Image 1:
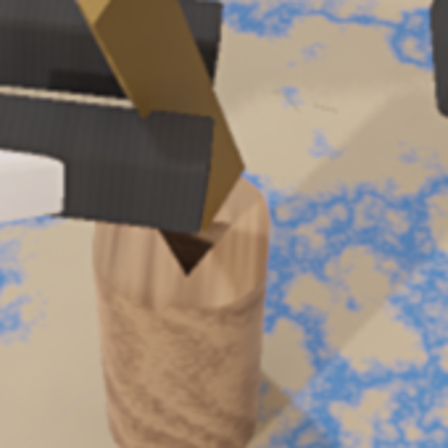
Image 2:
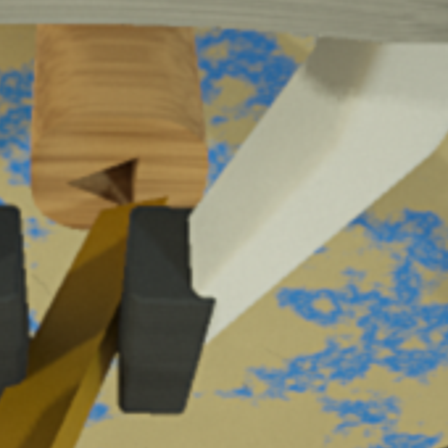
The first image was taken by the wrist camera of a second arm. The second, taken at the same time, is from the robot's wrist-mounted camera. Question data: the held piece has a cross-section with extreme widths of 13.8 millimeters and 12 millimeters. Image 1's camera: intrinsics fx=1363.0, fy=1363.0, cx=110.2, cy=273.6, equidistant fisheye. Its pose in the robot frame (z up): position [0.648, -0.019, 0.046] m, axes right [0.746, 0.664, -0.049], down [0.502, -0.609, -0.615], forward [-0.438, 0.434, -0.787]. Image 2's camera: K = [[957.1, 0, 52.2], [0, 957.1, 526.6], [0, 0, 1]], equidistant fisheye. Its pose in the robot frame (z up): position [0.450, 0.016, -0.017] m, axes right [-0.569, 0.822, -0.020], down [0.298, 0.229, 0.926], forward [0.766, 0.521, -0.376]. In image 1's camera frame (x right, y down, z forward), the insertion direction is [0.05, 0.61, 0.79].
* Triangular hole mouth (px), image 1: (190, 238)
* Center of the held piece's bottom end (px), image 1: (206, 191)
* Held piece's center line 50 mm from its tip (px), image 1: (138, 54)
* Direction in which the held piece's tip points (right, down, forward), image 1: [0.25, 0.33, 0.91]
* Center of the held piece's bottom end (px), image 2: (143, 220)
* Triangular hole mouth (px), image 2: (112, 184)
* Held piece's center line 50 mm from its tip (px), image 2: (45, 424)
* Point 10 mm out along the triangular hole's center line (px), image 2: (113, 225)
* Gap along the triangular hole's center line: 6.5 mm
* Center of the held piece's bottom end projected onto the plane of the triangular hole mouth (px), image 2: (142, 193)
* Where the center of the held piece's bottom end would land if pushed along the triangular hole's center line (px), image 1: (205, 215)
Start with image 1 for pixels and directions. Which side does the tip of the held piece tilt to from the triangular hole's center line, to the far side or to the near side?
Far side
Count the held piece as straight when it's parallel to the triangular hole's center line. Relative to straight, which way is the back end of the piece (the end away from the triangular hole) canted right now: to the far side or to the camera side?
Camera side
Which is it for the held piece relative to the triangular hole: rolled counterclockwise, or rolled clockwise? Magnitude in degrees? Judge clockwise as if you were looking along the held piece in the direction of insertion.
0 deg
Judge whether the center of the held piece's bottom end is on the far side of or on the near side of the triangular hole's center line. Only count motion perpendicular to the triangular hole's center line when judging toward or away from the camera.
Far side
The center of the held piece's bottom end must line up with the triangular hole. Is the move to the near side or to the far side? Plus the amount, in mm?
Near side, 5.3 mm
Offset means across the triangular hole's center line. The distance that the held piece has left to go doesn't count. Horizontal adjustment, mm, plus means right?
-2.7 mm
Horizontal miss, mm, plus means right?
2.7 mm
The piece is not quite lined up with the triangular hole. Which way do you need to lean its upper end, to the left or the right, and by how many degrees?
To the right, 11°
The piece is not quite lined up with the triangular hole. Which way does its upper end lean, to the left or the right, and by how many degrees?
To the left, 11°
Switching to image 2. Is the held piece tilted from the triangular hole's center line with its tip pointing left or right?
Right
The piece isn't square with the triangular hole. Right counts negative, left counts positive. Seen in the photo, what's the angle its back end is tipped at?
18°
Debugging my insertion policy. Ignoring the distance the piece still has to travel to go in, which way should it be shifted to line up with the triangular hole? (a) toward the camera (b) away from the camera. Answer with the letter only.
a
